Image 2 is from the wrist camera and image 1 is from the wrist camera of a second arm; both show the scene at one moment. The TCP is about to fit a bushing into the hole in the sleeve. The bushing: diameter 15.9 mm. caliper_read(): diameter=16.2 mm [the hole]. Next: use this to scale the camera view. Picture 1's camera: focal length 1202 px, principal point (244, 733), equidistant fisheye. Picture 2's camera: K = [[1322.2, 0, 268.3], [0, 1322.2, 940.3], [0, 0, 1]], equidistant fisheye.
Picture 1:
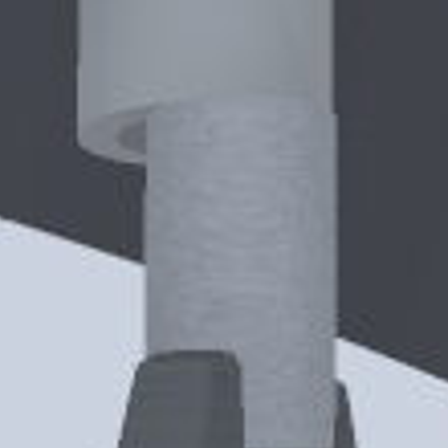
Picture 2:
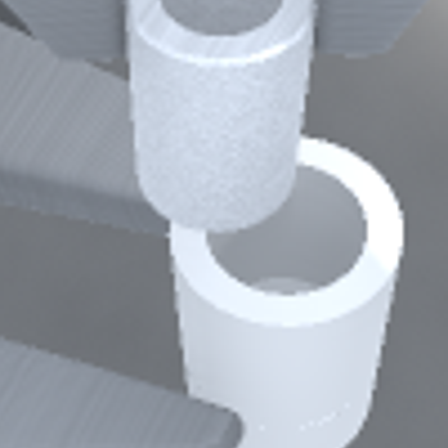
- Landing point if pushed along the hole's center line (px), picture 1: (241, 109)
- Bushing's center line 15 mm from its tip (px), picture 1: (240, 289)
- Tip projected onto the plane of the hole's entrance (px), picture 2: (216, 171)
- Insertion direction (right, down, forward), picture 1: [0.00, -0.98, -0.22]
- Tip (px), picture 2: (216, 167)
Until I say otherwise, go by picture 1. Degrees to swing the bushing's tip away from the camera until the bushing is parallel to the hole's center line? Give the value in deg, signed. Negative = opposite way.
3
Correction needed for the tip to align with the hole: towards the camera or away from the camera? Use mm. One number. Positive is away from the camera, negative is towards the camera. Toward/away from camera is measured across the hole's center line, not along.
9.4
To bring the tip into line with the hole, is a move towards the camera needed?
No
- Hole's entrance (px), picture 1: (205, 138)
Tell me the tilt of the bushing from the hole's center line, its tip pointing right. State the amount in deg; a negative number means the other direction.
0
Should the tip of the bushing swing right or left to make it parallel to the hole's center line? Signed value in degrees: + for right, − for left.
0
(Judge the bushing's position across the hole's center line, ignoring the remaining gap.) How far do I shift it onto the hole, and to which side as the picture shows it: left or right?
3.1 mm to the left
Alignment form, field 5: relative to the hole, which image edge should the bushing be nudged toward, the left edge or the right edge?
Left edge
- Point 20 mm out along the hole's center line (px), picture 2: (291, 112)
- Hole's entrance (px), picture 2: (286, 226)
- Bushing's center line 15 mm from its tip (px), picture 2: (218, 83)
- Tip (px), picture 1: (241, 118)
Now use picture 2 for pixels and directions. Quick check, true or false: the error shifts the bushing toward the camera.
False
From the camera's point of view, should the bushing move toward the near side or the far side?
Toward the near side.
